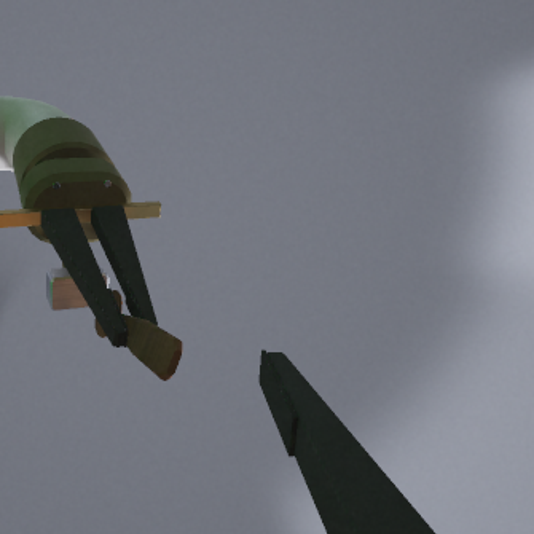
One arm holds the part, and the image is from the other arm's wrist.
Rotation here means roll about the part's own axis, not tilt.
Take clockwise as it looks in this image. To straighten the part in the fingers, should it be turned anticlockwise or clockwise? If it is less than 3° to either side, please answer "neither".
Anticlockwise
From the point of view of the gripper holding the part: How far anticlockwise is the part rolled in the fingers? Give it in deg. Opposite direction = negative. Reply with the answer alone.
+26
